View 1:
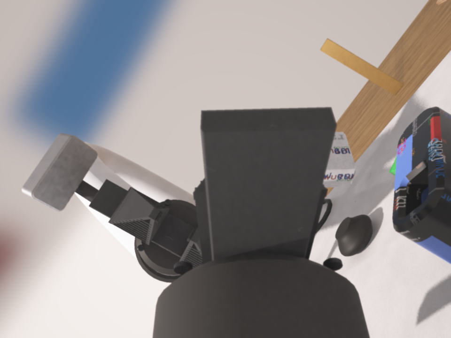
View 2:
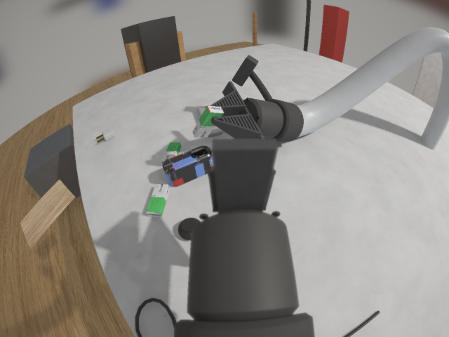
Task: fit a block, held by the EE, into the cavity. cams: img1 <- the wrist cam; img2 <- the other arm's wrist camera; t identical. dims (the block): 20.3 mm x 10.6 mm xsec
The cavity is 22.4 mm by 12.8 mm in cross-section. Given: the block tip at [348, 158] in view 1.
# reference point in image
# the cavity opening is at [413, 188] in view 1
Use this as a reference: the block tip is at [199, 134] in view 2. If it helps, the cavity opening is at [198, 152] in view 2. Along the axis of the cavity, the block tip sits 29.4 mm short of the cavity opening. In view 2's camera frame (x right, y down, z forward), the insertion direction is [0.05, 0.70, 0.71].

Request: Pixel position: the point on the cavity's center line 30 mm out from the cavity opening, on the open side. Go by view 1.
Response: [348, 150]

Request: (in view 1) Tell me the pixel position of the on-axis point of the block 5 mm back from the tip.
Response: [335, 159]

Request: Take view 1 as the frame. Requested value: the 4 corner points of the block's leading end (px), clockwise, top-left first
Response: [345, 133], [356, 168], [351, 184], [340, 150]

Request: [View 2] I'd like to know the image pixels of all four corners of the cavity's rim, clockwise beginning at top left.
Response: [190, 152], [204, 147], [207, 152], [193, 157]

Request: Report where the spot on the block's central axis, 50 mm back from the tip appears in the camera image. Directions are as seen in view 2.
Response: [215, 109]

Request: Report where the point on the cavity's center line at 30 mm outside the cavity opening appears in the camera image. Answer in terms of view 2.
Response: [196, 135]

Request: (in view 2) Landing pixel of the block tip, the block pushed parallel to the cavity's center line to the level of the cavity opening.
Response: [202, 151]

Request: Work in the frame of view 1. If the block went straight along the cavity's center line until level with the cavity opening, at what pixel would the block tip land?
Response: [413, 197]

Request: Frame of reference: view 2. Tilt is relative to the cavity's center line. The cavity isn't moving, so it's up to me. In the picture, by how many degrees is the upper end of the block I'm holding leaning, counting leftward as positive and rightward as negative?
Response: -28°

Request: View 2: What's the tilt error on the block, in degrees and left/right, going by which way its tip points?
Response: 28° left

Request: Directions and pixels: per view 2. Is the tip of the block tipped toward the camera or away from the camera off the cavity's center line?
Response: Away

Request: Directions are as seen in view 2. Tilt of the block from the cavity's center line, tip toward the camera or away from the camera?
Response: Away

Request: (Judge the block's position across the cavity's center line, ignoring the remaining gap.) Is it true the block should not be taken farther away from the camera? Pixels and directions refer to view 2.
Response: Yes

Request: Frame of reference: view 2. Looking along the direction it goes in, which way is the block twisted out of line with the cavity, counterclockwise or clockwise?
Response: It's twisted 3° clockwise out of line.

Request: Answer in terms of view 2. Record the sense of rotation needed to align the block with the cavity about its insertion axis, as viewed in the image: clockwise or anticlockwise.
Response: anticlockwise

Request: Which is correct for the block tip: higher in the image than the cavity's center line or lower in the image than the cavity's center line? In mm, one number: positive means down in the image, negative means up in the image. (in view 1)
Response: +2.9

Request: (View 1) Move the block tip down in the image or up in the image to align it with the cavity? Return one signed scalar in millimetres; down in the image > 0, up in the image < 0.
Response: -2.9
